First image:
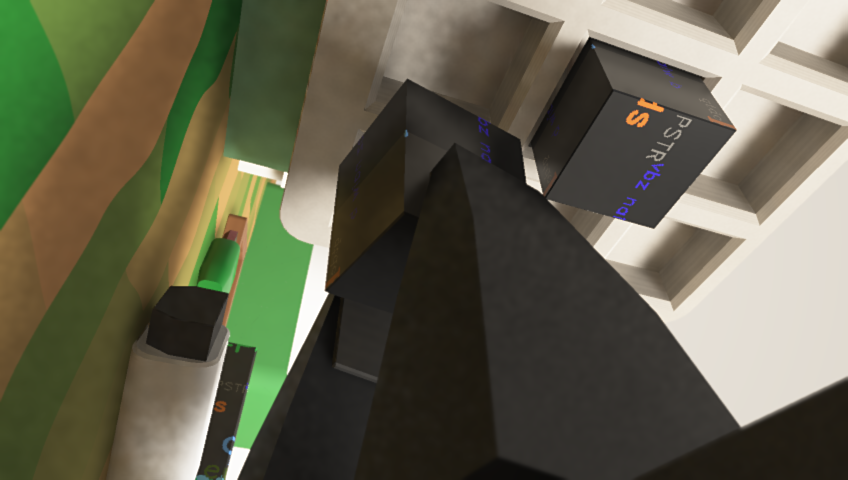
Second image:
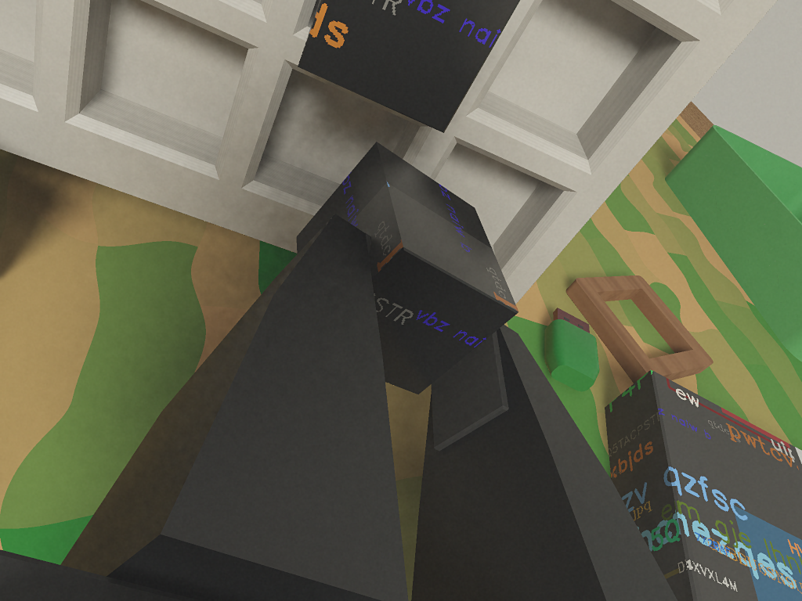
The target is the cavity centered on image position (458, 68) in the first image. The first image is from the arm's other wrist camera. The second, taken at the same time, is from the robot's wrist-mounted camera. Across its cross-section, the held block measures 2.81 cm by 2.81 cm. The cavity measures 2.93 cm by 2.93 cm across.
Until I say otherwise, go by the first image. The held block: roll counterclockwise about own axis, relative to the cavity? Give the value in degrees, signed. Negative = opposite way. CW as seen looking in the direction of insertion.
-14.8
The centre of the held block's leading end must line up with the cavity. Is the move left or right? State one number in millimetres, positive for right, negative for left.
7.5
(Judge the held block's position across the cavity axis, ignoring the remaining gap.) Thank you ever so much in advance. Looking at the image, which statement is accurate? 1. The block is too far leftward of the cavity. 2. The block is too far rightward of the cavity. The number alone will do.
1
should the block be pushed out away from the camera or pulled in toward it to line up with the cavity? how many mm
pulled in toward the camera, 12.5 mm
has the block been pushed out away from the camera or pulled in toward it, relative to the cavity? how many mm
pushed out away from the camera, 12.5 mm
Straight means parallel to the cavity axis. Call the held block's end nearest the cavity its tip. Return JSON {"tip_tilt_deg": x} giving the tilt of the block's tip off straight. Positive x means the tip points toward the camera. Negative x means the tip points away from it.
{"tip_tilt_deg": 9.3}
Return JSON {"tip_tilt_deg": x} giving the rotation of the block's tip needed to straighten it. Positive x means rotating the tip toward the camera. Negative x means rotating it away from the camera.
{"tip_tilt_deg": -9.3}
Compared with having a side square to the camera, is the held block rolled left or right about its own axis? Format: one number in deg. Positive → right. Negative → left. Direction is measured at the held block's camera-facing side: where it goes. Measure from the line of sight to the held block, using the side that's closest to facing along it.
34.2
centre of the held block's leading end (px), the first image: (427, 151)
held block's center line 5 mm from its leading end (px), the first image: (427, 168)
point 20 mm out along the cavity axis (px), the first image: (463, 118)
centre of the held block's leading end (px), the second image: (386, 221)
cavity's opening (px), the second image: (333, 158)
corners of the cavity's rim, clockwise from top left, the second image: (291, 72), (420, 130), (367, 228), (251, 184)
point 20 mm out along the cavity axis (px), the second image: (324, 210)
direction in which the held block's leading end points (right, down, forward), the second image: [-0.16, -0.70, 0.70]
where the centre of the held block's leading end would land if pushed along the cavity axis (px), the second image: (387, 189)
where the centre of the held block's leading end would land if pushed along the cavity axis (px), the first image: (427, 120)
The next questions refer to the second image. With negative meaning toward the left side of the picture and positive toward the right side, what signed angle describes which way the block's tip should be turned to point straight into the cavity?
+9.4°
